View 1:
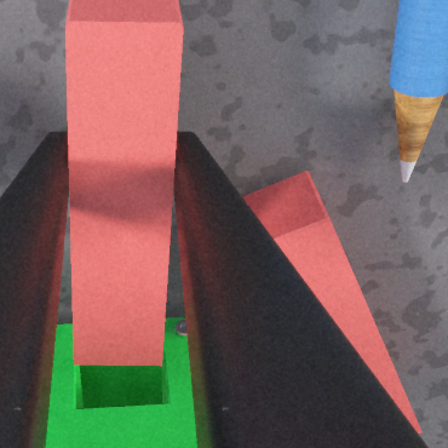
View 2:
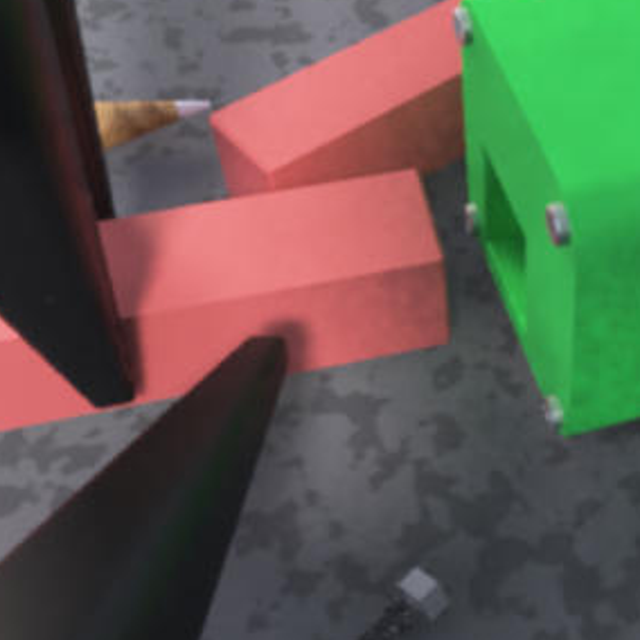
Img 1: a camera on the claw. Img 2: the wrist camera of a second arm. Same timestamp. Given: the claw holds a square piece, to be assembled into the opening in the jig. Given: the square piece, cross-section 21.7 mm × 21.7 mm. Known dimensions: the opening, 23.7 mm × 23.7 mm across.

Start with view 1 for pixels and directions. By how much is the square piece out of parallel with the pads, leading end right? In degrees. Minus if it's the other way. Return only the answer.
-1
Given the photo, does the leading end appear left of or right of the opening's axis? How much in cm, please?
0.0 cm
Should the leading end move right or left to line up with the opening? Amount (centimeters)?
0.0 cm
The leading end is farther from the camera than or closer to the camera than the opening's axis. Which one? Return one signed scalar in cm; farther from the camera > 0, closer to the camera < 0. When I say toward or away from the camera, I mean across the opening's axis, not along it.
0.0
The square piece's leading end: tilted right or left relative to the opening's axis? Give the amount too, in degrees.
3° left
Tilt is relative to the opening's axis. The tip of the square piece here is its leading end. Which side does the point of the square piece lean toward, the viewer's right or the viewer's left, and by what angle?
The viewer's left, 3°
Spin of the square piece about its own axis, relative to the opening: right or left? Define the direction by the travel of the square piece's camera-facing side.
left
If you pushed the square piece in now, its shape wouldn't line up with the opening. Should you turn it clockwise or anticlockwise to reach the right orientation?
Turn it anticlockwise.
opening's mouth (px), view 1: (120, 368)
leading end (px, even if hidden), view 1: (118, 334)
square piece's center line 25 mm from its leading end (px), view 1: (119, 260)
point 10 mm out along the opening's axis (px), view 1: (118, 341)
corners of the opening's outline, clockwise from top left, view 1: (76, 338), (160, 333), (168, 402), (75, 407)
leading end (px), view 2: (436, 256)
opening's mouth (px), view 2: (504, 240)
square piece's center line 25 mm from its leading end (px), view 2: (291, 282)
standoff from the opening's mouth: 1.2 cm
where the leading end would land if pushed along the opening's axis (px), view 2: (504, 240)
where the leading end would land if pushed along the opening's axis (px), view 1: (120, 368)
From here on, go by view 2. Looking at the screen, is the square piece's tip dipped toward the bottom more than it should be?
Yes
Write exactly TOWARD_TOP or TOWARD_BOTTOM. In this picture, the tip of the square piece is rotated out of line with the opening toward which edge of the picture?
TOWARD_BOTTOM
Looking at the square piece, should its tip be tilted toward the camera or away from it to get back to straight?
away
